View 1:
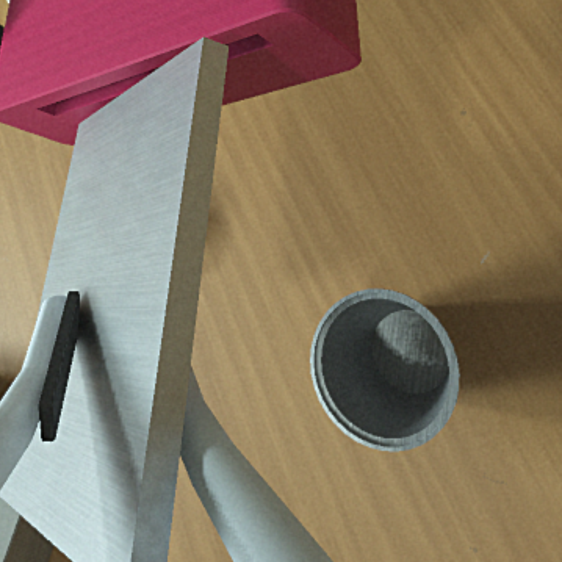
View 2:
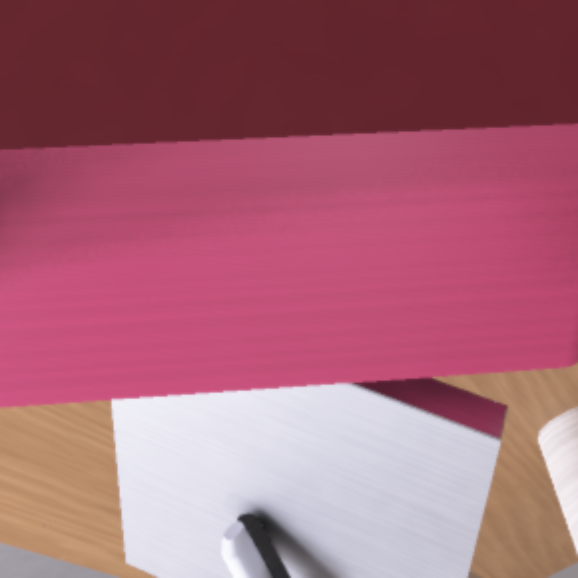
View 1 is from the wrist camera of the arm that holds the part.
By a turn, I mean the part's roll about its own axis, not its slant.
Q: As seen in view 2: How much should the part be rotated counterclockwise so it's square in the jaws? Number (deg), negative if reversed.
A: -28
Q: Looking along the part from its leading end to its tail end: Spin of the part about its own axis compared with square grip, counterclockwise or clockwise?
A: Counterclockwise
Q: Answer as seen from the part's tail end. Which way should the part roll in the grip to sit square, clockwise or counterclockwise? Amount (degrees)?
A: Counterclockwise, 28°
